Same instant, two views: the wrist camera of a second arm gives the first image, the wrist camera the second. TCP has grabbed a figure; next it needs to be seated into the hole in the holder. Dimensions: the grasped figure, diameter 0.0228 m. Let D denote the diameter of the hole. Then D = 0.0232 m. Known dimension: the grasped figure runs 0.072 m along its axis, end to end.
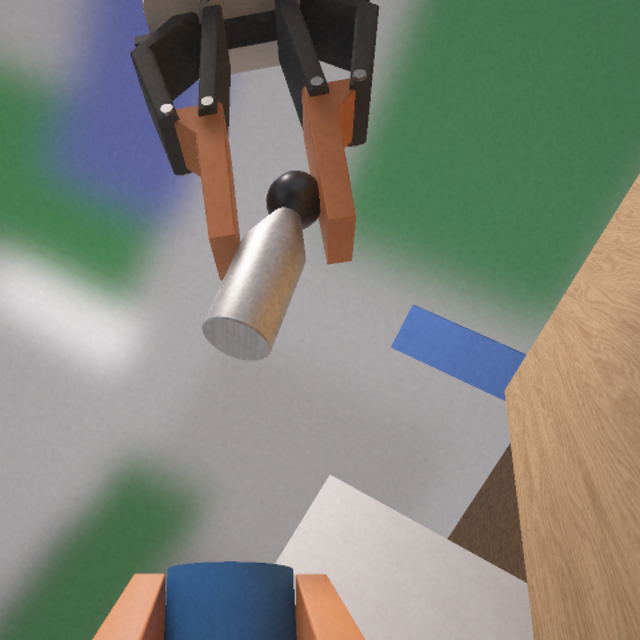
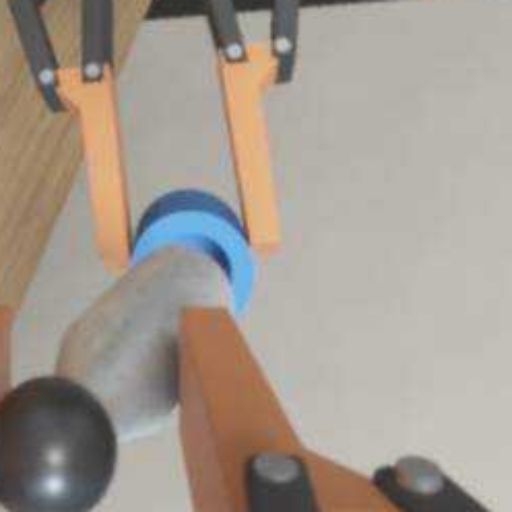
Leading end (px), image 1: [235, 340]
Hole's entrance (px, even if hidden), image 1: [230, 570]
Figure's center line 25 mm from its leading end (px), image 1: [261, 279]
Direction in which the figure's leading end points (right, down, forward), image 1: [-0.34, 0.84, -0.42]
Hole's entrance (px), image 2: [192, 272]
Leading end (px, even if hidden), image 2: [182, 295]
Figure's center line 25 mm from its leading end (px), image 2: [139, 344]
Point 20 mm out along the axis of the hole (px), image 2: [194, 296]
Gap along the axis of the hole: 66 mm
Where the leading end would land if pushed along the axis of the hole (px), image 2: [178, 217]
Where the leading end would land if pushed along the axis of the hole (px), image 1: [235, 562]

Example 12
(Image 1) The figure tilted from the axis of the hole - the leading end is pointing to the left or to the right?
Left

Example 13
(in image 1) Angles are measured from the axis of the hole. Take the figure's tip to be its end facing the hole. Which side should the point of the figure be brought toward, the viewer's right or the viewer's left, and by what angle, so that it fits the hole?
The viewer's right, 20°

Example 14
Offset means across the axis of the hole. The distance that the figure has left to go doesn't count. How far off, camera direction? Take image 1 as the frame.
17 mm too close to the camera.

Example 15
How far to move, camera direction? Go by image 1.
17 mm away from the camera.

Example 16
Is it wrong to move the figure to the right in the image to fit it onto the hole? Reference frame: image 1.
Yes

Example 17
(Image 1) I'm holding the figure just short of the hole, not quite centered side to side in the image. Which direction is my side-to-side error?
Rightward.

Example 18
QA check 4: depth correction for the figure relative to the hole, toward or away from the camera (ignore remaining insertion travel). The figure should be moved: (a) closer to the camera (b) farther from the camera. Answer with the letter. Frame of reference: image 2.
b

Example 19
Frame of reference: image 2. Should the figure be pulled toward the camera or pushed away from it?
pushed
